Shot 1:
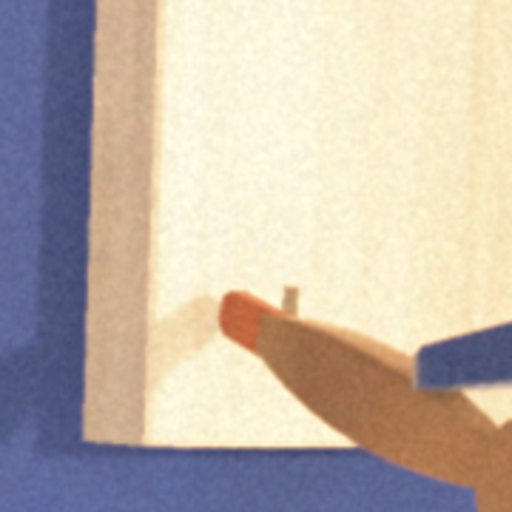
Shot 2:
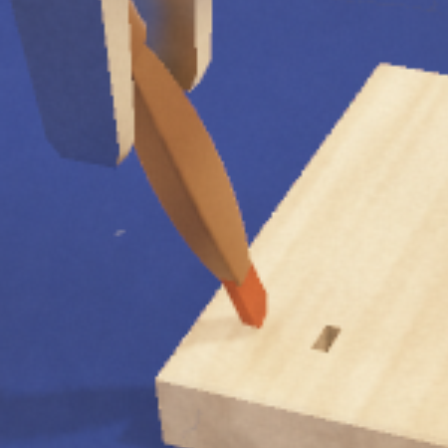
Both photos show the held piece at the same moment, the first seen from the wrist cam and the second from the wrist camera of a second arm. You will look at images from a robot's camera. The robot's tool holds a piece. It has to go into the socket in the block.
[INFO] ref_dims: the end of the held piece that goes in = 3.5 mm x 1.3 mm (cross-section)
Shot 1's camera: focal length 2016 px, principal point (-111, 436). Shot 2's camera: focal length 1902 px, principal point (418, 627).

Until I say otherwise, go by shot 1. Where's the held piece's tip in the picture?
(224, 307)

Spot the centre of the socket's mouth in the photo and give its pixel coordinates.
(290, 310)

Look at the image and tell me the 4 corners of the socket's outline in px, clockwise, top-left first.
(282, 284), (299, 285), (298, 336), (281, 335)

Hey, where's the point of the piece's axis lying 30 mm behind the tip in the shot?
(454, 442)

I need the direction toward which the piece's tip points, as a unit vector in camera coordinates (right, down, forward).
[-0.33, -0.33, 0.88]

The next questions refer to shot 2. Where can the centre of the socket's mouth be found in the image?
(326, 338)

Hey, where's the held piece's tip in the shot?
(260, 319)

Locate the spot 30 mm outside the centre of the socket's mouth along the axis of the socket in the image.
(310, 50)

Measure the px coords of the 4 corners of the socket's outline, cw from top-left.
(326, 324), (342, 328), (327, 352), (310, 348)

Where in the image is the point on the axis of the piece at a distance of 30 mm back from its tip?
(146, 92)

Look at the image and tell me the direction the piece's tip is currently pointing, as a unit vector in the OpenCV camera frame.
[0.24, 0.49, 0.84]

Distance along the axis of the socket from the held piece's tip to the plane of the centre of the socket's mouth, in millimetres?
0.5 mm

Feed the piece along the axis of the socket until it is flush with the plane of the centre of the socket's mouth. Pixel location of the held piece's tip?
(261, 323)

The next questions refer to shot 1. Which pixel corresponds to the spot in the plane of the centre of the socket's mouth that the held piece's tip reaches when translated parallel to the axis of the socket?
(220, 307)

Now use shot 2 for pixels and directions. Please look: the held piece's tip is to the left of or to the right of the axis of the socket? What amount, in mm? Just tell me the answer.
Left, 6.1 mm

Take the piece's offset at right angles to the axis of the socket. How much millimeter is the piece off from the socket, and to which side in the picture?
6.1 mm to the left

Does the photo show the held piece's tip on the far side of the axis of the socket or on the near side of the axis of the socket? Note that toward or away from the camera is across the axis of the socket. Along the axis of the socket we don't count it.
Far side

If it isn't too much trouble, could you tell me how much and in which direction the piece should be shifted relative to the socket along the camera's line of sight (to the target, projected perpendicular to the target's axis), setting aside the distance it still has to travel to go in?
2.9 mm toward the camera

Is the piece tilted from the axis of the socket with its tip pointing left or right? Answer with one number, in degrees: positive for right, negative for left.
15

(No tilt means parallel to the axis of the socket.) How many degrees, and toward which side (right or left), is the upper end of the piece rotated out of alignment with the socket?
15° to the left

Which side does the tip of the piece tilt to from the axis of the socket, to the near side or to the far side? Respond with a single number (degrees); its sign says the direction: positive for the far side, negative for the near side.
12

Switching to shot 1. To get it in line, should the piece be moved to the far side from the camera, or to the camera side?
To the far side from the camera, 6.7 mm.

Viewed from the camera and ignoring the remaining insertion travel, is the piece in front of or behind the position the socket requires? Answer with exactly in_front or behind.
in_front
